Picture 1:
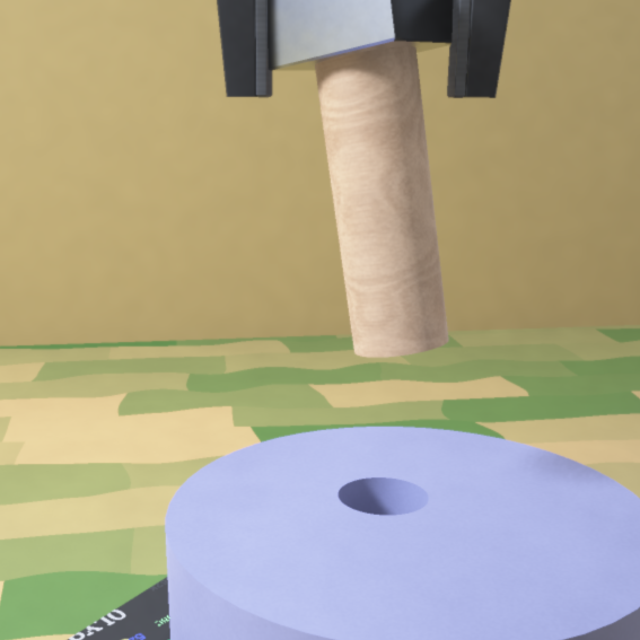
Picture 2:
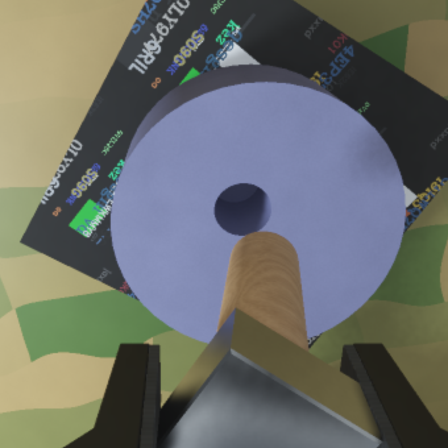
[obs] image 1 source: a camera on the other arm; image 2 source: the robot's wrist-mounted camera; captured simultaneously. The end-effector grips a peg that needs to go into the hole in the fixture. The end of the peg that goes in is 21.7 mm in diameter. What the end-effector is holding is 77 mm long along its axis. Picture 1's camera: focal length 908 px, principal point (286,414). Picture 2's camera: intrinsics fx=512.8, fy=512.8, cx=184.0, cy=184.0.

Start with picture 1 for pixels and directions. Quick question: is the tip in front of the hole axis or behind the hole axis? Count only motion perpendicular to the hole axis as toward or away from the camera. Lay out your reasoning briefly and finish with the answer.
Picture 1: tip at (401,345), hole at (383,495)
Picture 2: tip at (263,262), hole at (242,209)
Let g be the gap along the axis, d the offset away from picture 1's camera, and s the offset to the right in picture 1
s ≈ 2.8 mm
In picture 1 it looks 34.6 mm out along the axis: 0.91 g + 0.41 d = 34.6
In picture 2 it looks 17.9 mm out along the axis: 0.42 g - 0.86 d + 0.3 s = 17.9
Solving: g = 38.5 mm, d = -1.0 mm
Answer: in front
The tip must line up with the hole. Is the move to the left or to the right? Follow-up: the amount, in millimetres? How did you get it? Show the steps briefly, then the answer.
Tip at (401,345), hole at (383,495)
Gap along the axis ≈ 38.6 mm
Pushed straight in, it lands at (394,498)
Its miss has a component of 11.3 px to the right
Scale that way ≈ 4.1 px/mm
Offset = 11.3 / 4.1 = 2.8 mm
Answer: left, 2.8 mm
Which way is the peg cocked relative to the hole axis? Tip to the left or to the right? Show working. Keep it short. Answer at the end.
Tip at (401,345)
50 mm back along its center line: (373,121)
If it were straight, that would be at (411,117)
The difference has a component of 38.6 px to the left
At about 4.69 px/mm, that's 38.6 / 4.69 = 8.2 mm
Its back end leans asin(8.2 / 50) = 9° that way, so its tip points to the right
Answer: right
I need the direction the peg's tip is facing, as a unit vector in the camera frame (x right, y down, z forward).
[0.15, 0.95, 0.26]
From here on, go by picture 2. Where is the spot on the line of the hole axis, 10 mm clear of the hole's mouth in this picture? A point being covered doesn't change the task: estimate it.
(245,220)
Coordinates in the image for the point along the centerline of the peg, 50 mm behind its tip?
(260,358)
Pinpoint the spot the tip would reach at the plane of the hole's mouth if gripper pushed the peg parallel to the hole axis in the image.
(249,212)
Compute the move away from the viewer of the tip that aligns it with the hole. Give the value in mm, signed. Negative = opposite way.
-2.0
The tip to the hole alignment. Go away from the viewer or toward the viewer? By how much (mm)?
toward, 2.0 mm
